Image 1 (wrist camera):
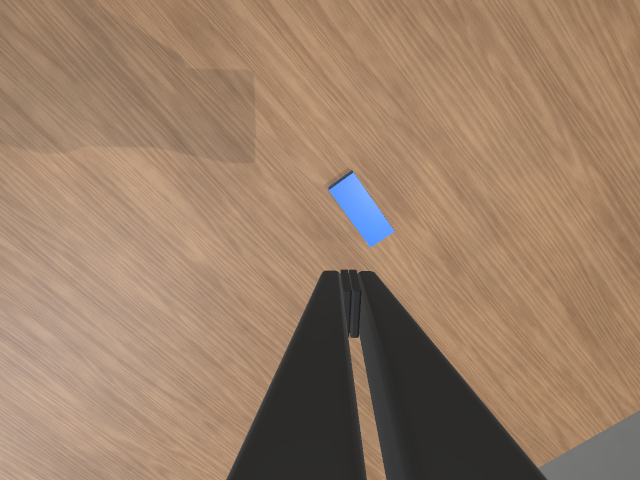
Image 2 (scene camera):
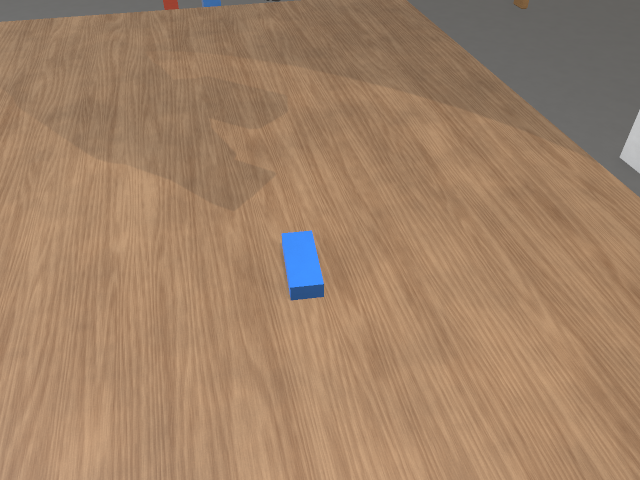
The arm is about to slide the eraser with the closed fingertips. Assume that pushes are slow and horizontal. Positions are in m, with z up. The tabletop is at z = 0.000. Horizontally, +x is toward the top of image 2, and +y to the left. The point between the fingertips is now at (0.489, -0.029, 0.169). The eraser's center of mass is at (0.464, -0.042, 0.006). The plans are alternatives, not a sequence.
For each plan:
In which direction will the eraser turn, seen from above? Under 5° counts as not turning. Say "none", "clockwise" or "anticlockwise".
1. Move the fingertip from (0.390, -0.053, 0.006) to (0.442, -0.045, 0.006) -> none
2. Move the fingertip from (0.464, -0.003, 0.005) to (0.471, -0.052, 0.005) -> clockwise
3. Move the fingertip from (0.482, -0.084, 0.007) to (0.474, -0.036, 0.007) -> anticlockwise
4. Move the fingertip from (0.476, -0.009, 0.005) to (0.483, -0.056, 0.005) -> clockwise
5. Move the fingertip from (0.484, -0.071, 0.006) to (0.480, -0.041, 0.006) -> anticlockwise
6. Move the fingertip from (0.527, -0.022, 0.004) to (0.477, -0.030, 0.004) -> anticlockwise
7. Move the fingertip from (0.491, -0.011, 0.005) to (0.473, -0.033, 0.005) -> clockwise
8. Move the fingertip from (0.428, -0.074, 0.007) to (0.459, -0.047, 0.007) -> clockwise
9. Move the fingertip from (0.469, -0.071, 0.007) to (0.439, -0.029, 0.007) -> clockwise
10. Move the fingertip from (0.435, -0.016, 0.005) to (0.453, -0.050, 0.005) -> anticlockwise
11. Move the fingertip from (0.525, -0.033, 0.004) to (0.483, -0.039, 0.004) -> none
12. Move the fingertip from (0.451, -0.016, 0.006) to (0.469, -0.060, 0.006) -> anticlockwise
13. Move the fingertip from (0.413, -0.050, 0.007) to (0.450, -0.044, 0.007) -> none
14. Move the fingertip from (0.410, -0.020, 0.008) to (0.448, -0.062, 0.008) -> anticlockwise
